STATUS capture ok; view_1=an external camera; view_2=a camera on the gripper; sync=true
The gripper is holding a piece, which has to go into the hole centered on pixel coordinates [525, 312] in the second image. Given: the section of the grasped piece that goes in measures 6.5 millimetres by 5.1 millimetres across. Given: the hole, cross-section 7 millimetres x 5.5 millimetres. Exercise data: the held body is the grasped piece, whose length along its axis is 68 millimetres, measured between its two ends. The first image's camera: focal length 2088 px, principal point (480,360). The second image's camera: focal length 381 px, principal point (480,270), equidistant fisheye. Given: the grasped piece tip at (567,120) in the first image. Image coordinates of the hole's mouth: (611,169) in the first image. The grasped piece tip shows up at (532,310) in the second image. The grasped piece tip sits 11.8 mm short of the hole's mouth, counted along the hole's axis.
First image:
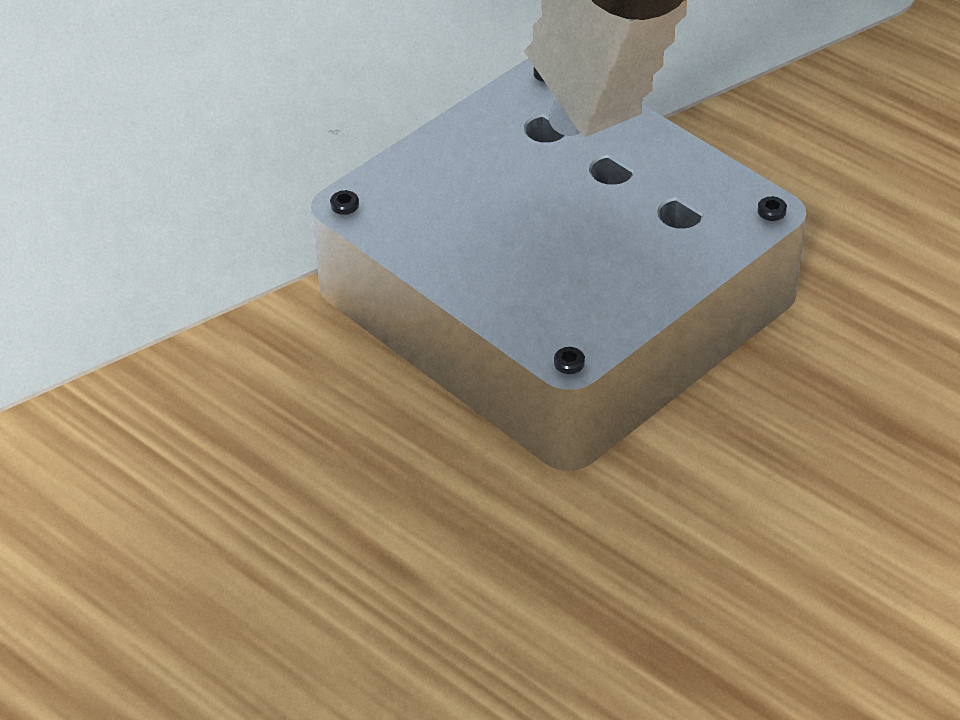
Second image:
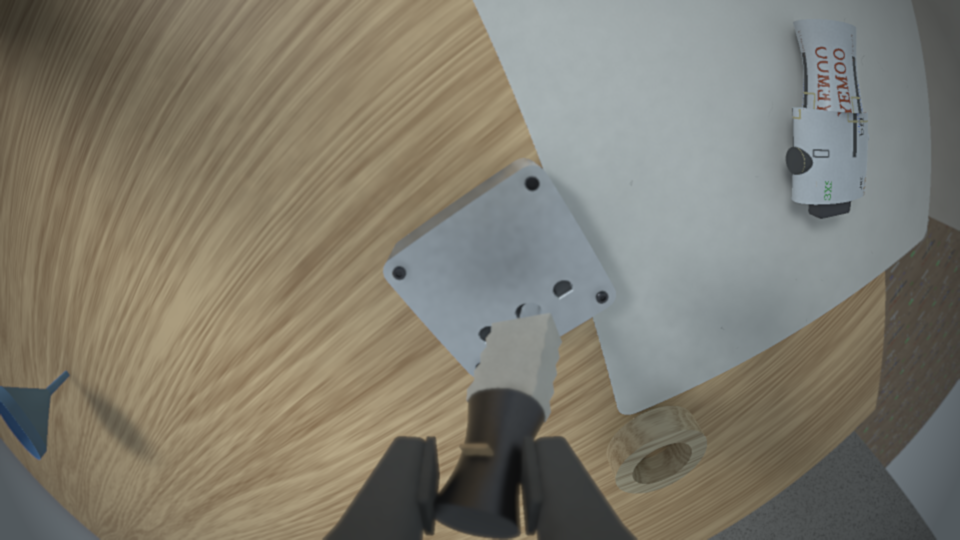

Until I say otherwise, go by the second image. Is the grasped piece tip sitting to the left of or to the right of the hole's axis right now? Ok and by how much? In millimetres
Right, 2.4 mm
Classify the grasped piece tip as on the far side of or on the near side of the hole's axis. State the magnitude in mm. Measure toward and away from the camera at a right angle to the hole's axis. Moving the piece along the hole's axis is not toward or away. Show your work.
The second image: tip at (532,310), hole at (525,312)
The first image: tip at (567,120), hole at (611,169)
Let g be the gap along the axis, d the offset away from the second image's camera, and s the offset to the right in the second image
s ≈ 2.4 mm
In the second image it looks -0.2 mm out along the axis: 0.52 g + 0.86 d - 0.02 s = -0.2
In the first image it looks 7.8 mm out along the axis: 0.75 g + 0.33 d + 0.57 s = 7.8
Solving: g = 11.8 mm, d = -7.3 mm
Answer: Near side, 7.3 mm
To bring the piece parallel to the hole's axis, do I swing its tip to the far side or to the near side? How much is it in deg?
Far side, 5°
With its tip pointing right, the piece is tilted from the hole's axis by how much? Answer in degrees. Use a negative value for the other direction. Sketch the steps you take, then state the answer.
Tip at (532,310)
50 mm back along its center line: (495,448)
If it were straight, that would be at (566,429)
The difference has a component of 75.5 px left
At about 4.71 px/mm, that's 75.5 / 4.71 = 16.0 mm
Its tail end leans asin(16.0 / 50) = 19° that way, so its tip points right
Answer: 19
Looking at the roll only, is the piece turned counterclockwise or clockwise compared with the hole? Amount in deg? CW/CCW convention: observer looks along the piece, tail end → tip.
Clockwise, 12°
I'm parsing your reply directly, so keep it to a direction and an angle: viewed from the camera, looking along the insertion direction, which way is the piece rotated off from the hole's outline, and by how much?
clockwise 12°
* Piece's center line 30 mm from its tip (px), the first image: (612,7)
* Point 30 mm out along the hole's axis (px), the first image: (616,25)
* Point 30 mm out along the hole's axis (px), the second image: (539,365)
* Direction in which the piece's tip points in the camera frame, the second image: [0.26, -0.53, 0.81]
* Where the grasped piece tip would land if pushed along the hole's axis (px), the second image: (527,293)
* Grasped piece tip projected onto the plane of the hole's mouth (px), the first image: (566,174)
